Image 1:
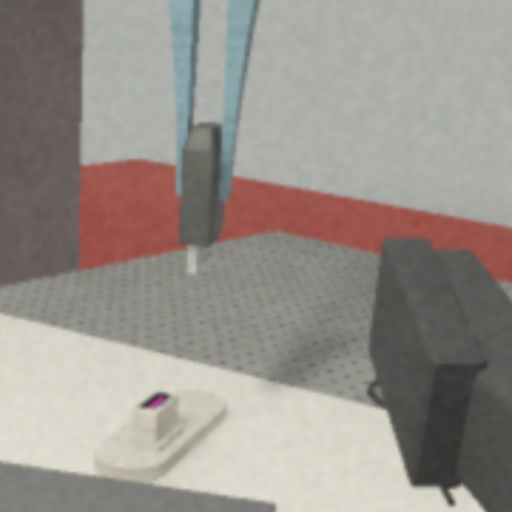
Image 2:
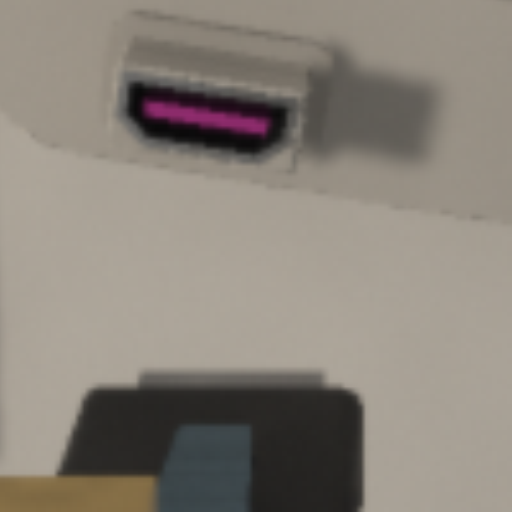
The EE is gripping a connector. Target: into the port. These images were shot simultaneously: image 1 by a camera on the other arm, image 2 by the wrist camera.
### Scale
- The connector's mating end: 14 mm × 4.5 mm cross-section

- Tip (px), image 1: [199, 268]
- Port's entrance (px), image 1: [156, 400]
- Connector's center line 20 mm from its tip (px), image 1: [202, 201]
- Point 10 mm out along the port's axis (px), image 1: [157, 369]
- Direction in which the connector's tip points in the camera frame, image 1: [-0.03, 0.96, 0.28]
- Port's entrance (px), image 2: [205, 120]
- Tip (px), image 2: [234, 397]
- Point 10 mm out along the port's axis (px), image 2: [194, 152]
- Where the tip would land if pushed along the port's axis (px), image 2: [270, 225]
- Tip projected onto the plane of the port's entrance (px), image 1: [193, 398]

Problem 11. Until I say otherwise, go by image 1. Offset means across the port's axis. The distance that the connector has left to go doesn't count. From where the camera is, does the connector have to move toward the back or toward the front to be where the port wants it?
front

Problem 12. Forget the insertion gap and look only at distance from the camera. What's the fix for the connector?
Move it toward the camera.

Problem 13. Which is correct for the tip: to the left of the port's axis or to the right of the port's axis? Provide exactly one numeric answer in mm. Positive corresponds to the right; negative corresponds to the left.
11.1

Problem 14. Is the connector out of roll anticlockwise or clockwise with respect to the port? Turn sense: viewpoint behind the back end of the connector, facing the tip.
Anticlockwise

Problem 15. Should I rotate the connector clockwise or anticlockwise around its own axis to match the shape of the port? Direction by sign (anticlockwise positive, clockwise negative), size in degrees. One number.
-9

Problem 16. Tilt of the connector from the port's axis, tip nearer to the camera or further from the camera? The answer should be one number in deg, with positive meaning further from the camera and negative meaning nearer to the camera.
0
